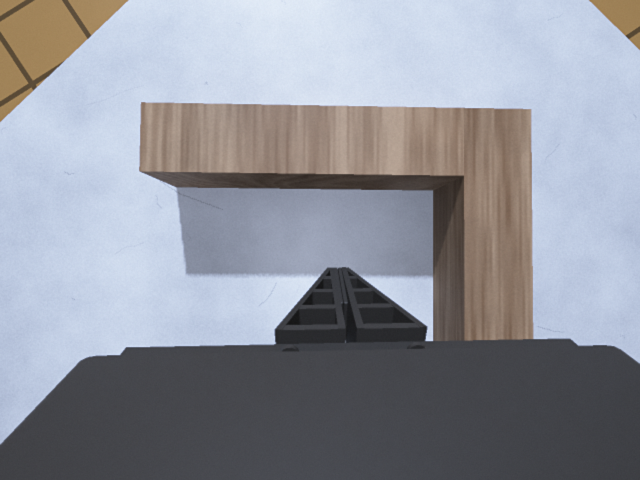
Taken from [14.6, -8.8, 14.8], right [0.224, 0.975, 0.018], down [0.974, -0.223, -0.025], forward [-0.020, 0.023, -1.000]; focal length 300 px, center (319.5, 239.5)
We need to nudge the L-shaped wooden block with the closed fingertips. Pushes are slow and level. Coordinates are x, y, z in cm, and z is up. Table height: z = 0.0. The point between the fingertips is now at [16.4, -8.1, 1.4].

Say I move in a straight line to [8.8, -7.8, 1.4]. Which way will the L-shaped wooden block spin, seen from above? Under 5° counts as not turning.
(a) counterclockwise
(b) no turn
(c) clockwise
c

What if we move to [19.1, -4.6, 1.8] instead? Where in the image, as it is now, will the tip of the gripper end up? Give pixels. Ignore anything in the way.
[431, 326]

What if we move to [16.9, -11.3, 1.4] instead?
[270, 309]

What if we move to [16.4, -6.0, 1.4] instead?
[384, 272]
